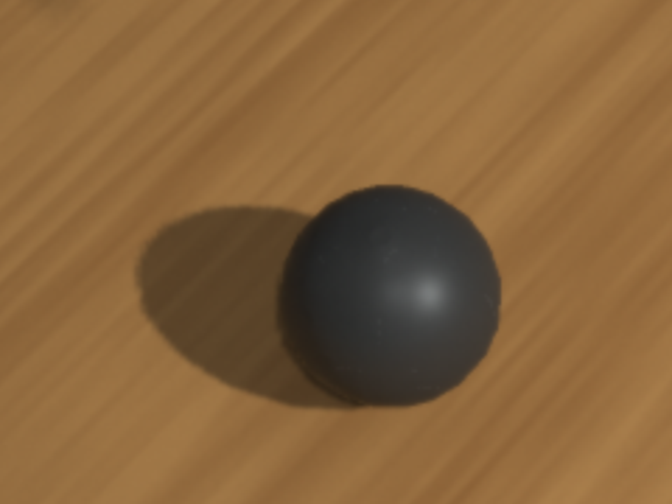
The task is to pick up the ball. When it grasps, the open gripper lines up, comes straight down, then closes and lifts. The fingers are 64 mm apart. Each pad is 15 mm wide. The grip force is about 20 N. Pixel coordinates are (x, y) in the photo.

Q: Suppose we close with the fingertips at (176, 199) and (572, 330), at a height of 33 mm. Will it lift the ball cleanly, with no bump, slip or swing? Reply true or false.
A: false
